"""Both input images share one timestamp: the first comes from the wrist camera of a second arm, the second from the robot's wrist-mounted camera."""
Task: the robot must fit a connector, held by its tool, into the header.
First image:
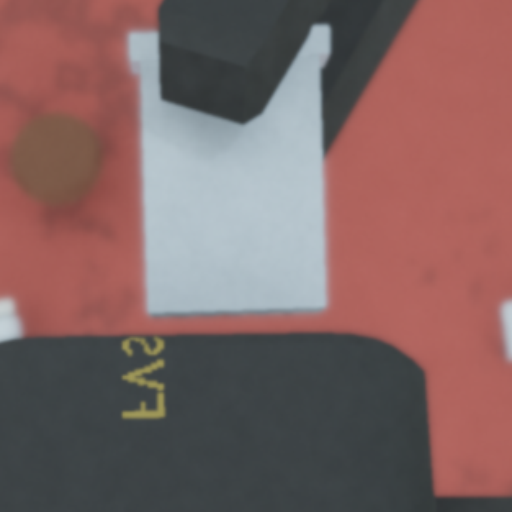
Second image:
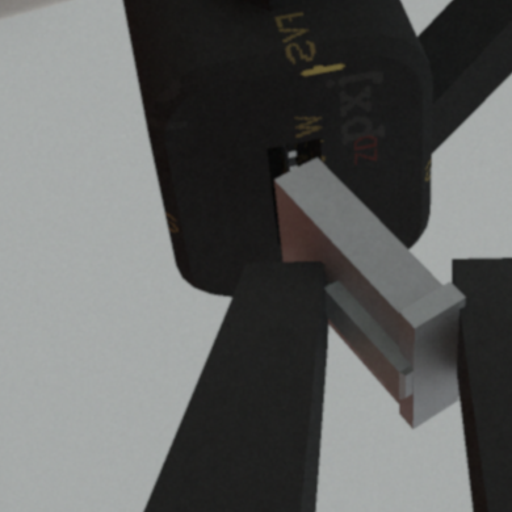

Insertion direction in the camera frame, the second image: [-0.23, -0.69, 0.69]
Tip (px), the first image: [235, 315]
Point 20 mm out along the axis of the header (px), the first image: [168, 159]

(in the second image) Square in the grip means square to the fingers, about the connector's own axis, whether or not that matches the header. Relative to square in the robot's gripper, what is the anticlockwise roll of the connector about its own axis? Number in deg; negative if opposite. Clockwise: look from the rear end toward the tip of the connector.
-1
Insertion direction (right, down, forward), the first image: [0.00, 0.93, -0.36]
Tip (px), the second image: [298, 215]

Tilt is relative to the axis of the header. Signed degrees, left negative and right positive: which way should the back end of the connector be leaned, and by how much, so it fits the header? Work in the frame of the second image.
-21°

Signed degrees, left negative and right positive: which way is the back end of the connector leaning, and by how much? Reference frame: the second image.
+21°
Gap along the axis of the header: 7.4 mm
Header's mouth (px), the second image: [298, 193]
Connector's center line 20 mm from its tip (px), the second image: [433, 361]
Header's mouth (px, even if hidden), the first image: [170, 403]
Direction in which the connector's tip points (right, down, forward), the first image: [0.03, 1.00, 0.01]
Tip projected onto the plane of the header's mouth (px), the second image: [282, 160]

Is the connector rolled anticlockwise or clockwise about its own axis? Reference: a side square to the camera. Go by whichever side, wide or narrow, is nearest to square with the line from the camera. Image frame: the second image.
Clockwise
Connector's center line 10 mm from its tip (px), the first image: [231, 180]

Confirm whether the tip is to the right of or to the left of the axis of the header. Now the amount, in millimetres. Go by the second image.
Left, 0.6 mm

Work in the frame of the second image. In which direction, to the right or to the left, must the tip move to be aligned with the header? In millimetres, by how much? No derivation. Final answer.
Right, 0.6 mm
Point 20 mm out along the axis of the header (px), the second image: [346, 352]
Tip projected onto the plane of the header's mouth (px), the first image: [238, 409]

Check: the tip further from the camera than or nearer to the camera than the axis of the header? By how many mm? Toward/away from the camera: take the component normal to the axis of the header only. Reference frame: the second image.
Nearer, 5.0 mm
